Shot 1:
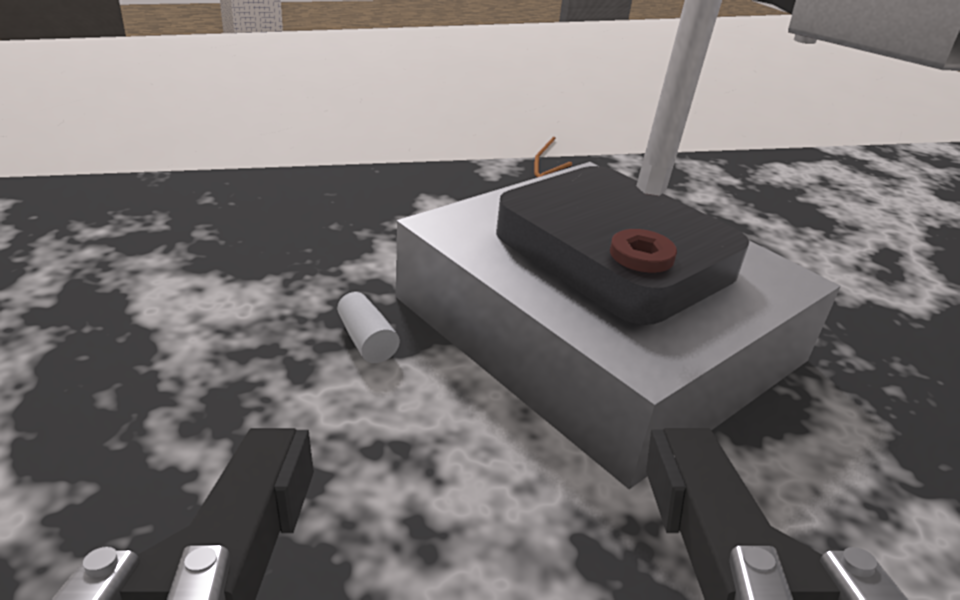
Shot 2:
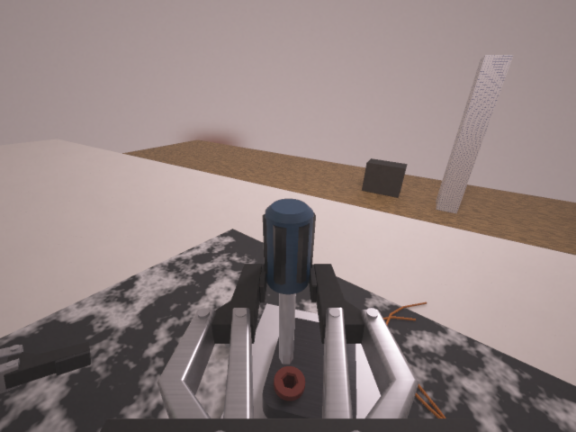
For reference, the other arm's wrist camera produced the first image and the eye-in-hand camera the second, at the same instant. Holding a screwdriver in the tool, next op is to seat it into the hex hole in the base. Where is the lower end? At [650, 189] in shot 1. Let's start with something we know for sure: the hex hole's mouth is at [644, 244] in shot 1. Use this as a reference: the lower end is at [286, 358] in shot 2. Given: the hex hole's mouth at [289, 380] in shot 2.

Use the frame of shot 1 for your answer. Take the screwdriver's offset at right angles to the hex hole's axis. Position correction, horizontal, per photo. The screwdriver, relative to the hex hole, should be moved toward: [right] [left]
Right
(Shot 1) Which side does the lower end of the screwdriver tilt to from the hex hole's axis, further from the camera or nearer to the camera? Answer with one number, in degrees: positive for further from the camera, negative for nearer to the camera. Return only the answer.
3
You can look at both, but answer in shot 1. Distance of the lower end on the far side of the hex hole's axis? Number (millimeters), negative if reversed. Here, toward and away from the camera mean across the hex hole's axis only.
-2.8
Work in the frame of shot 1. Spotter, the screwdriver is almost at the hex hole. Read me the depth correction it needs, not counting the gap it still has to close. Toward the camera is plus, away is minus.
-2.8 mm
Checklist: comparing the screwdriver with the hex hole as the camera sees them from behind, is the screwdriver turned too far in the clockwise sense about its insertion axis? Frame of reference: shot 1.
No
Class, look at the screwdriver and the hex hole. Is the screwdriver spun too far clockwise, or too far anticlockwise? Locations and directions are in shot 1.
anticlockwise
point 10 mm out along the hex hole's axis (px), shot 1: [651, 217]
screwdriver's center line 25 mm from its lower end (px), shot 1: [671, 114]
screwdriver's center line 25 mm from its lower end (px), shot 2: [286, 333]
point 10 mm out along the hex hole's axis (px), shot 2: [290, 371]
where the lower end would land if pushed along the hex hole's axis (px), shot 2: [284, 378]
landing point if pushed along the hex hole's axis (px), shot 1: [637, 246]
